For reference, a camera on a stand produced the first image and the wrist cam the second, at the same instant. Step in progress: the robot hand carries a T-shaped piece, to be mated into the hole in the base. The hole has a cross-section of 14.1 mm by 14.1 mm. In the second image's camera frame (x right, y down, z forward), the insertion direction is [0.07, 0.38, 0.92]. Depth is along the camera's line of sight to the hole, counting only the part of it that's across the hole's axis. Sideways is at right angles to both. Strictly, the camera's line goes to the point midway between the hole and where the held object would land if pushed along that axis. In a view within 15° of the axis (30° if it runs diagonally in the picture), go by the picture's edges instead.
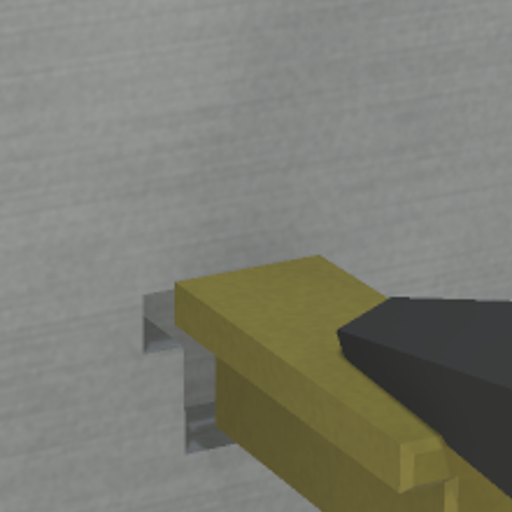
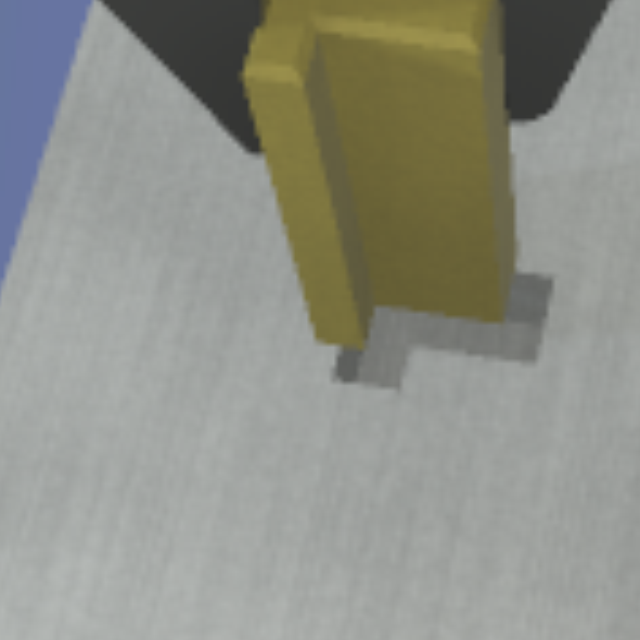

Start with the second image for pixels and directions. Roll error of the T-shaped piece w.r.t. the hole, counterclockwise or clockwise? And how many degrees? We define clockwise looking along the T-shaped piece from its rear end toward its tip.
0°
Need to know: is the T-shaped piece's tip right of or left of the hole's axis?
left
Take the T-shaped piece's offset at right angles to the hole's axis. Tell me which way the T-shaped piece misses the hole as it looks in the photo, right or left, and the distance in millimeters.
Left, 1.5 millimeters
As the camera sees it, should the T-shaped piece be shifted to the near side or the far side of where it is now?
the near side
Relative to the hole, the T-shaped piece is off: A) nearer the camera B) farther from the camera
B
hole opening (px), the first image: [224, 363]
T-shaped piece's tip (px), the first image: [243, 341]
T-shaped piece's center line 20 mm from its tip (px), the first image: [376, 438]
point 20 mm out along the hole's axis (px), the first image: [354, 460]
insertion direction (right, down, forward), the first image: [-0.44, -0.25, 0.86]
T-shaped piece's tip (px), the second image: [423, 280]
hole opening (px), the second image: [448, 306]
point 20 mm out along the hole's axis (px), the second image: [427, 156]
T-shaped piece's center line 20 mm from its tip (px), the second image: [398, 126]
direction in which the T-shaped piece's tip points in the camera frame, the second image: [0.06, 0.38, 0.92]
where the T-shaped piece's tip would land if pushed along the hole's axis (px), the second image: [424, 287]
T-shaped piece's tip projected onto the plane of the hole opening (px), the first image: [237, 336]
